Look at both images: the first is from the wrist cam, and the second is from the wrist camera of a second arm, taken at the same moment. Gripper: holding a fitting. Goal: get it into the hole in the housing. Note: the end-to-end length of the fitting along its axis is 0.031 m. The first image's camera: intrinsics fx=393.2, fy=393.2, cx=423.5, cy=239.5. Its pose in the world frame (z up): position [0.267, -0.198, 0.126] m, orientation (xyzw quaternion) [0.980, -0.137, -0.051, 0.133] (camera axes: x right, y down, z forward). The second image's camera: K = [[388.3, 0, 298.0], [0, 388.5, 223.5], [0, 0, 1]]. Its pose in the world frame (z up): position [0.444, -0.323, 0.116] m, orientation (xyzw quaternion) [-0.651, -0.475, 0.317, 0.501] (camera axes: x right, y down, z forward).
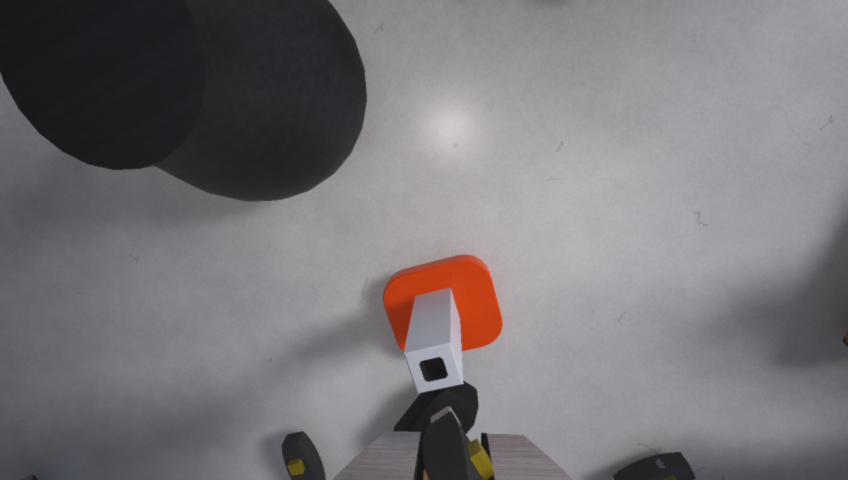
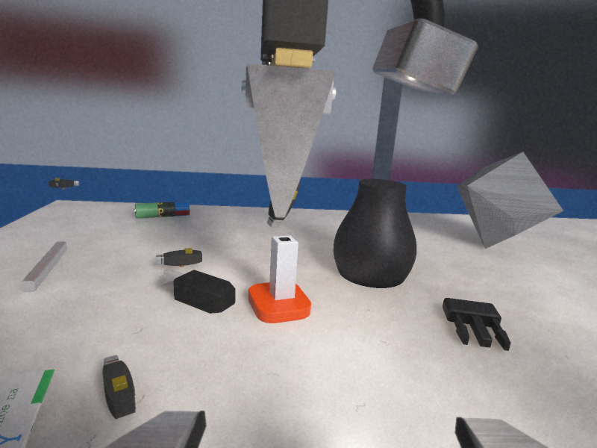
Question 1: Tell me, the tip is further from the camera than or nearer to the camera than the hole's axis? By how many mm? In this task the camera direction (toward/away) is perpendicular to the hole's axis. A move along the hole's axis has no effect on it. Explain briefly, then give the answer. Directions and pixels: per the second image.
The second image: tip at (272,225), hole at (284,239)
The first image: tip at (445,421), hole at (433,369)
Let g be the gap along the axis, d the offset away from the second image's camera, and s the offset to the right in the second image
s ≈ -7.3 mm
In the second image it looks 7.3 mm out along the axis: 0.94 g + 0.34 d + 0.01 s = 7.3
In the first image it looks 3.5 mm across the axis (right is positive): -1.0 d - 0.01 s = 3.5
Solving: g = 9.1 mm, d = -3.4 mm
Answer: Nearer, 3.4 mm
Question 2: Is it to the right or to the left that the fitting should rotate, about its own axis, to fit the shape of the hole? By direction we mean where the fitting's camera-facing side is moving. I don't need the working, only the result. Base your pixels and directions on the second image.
Left
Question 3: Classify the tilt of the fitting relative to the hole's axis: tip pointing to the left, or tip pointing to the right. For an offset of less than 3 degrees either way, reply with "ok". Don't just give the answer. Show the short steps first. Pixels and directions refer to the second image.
Tip at (272,225)
10 mm back along its center line: (278,209)
If it were straight, that would be at (273,207)
The difference has a component of 5.7 px to the right
At about 1.84 px/mm, that's 5.7 / 1.84 = 3.1 mm
Its rear end leans asin(3.1 / 10) = 18° that way, so its tip points to the left
Answer: Left
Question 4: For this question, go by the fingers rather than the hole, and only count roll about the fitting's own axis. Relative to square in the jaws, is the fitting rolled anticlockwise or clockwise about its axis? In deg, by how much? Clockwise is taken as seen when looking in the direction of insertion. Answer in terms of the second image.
Anticlockwise, 32 degrees
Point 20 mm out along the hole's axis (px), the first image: (429,428)
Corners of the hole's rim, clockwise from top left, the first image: (418,361), (442,356), (449,377), (425,382)
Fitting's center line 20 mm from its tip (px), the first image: (455,468)
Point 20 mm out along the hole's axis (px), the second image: (286,205)
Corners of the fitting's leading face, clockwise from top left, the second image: (266,222), (274,223), (278,228), (270,227)
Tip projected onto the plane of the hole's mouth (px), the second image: (271,240)
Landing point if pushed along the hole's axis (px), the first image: (445,395)
